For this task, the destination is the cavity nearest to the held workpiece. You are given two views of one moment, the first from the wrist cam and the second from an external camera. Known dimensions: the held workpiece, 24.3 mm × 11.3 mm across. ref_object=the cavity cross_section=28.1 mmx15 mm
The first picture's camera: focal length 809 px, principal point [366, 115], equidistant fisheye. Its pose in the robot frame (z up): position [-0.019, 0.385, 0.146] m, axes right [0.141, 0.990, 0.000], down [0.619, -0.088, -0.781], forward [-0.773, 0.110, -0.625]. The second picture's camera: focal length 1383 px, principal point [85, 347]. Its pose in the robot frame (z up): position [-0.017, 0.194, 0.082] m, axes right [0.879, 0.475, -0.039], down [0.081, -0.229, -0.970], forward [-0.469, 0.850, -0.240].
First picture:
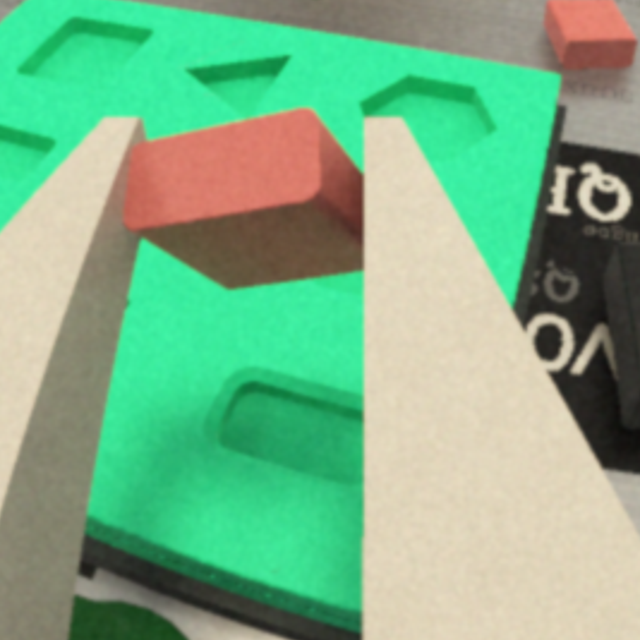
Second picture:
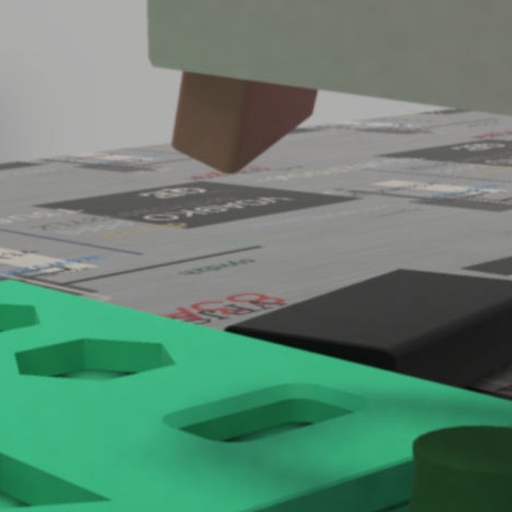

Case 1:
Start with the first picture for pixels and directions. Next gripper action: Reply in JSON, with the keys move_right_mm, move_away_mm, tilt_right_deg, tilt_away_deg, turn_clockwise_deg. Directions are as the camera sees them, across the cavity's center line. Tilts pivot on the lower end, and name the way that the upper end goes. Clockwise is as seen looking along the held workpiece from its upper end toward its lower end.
{"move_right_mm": -3.2, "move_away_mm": -4.8, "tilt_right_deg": 21, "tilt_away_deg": 21, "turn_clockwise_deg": 17}
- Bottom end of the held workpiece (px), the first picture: [299, 241]
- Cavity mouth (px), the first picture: [298, 426]
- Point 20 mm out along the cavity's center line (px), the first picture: [290, 362]
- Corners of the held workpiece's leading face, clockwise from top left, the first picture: [220, 217], [381, 188], [387, 267], [219, 292]
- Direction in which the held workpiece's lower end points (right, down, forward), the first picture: [0.30, 0.45, 0.84]
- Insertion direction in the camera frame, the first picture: [0.00, 0.78, 0.63]
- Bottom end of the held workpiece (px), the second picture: [243, 128]
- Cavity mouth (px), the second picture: [268, 410]
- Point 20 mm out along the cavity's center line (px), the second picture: [267, 281]
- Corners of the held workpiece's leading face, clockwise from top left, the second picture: [165, 146], [254, 83], [317, 111], [231, 177]
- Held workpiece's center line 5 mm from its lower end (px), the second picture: [249, 99]
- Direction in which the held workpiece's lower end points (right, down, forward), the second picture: [-0.09, 0.74, 0.66]
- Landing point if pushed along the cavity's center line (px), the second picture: [246, 402]
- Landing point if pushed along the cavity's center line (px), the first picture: [314, 401]
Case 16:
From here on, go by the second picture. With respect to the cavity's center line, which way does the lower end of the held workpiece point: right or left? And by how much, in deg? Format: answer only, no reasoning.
Left, 10°
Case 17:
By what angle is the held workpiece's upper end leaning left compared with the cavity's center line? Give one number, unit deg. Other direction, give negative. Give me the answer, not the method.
-10
